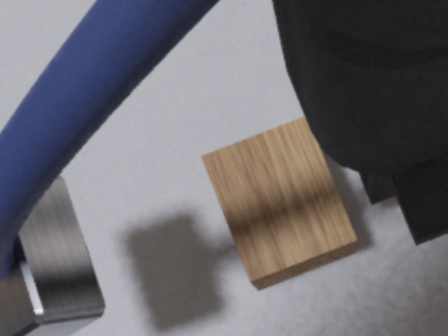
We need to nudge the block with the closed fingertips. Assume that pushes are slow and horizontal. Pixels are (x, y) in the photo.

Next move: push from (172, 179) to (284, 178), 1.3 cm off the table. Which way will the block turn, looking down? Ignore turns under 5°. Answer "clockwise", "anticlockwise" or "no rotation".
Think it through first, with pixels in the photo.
In the photo, it goes mostly right.
The center of mass is at (281, 206).
The push's line passes above the center of mass.
Pushing right, above the center of mass, turns it clockwise.
Answer: clockwise
